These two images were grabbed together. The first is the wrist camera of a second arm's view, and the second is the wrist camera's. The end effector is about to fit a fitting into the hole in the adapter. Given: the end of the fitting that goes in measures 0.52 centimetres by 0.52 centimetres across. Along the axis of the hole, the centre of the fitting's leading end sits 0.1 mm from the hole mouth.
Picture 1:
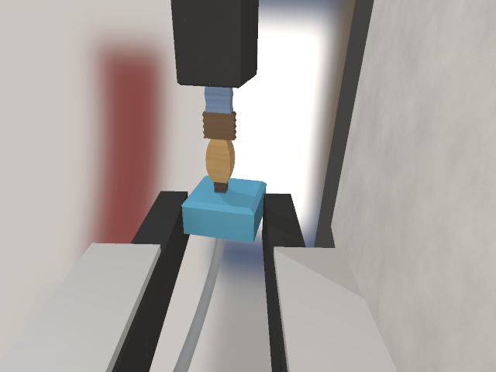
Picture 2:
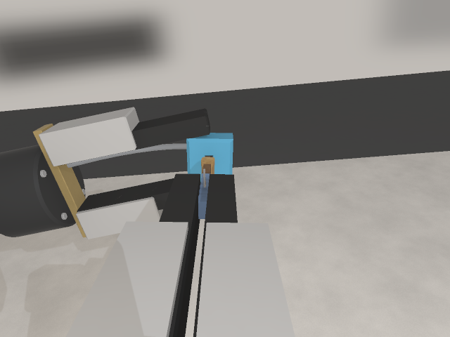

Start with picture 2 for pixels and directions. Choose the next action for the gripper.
It's lined up and straight, so push it straight in.

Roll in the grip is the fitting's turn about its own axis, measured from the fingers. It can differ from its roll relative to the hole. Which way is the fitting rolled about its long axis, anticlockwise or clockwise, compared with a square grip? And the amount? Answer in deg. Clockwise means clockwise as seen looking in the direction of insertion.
Can't tell exactly from this view: somewhere between 20 degrees clockwise and 12 degrees anticlockwise. A closer look or another angle would help.
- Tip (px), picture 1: [221, 190]
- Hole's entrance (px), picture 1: [221, 190]
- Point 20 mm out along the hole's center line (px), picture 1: [220, 149]
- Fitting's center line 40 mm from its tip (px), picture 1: [219, 102]
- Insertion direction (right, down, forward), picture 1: [-0.01, 0.89, 0.46]
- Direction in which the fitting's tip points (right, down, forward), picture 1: [-0.01, 0.89, 0.46]
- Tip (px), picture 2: [209, 159]
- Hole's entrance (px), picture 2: [209, 159]
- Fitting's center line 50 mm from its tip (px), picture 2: [205, 192]
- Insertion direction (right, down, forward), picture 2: [0.00, -0.41, 0.91]
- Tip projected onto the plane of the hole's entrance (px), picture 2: [209, 159]
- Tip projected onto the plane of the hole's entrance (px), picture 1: [221, 190]
